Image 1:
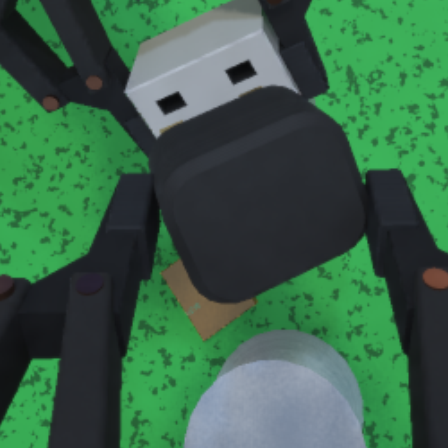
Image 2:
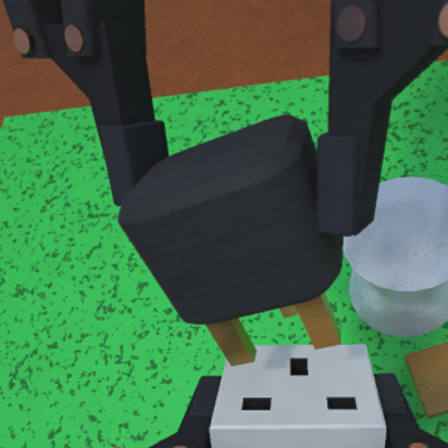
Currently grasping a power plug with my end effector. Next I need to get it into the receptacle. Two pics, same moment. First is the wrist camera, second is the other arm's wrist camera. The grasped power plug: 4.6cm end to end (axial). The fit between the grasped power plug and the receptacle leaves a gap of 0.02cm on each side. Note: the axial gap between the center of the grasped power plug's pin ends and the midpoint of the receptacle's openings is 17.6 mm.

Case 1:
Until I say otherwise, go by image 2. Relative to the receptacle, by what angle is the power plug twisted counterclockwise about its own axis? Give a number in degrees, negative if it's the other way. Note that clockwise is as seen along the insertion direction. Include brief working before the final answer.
Across its tip, its midline runs from (240, 337) to (342, 314)
Matched to the receptacle, that would run from (239, 341) to (342, 310)
So it's rolled about 8° clockwise
Final answer: -8
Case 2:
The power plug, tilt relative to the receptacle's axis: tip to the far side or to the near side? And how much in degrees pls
Far side, 9°
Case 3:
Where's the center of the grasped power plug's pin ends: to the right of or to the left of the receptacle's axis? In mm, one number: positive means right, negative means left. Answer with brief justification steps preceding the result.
Tip at (289, 326), receptacle at (299, 381)
Gap along the axis ≈ 17.6 mm
Pushed straight in, it lands at (291, 381)
Its miss has a component of 7.8 px left
Scale that way ≈ 3.62 px/mm
Offset = 7.8 / 3.62 = 2.2 mm
Final answer: -2.2
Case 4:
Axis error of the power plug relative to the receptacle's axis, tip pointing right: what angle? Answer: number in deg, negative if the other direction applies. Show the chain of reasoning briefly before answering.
Tip at (289, 326)
30 mm back along its center line: (241, 226)
If it were straight, that would be at (287, 211)
The difference has a component of 45.1 px left
At about 4.45 px/mm, that's 45.1 / 4.45 = 10.1 mm
Its back end leans asin(10.1 / 30) = 20° that way, so its tip points right
Final answer: 20
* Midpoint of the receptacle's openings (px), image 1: (221, 114)
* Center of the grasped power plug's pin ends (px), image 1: (226, 146)
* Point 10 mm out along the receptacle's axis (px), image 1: (220, 133)
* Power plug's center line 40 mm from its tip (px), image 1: (264, 202)
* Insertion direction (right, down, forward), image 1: [0.01, -0.50, 0.87]
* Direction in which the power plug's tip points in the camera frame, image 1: [-0.22, -0.21, 0.95]
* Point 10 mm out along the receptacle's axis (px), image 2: (298, 351)
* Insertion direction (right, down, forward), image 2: [0.02, 0.88, 0.48]
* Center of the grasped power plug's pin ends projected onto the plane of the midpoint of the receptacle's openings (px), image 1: (228, 111)
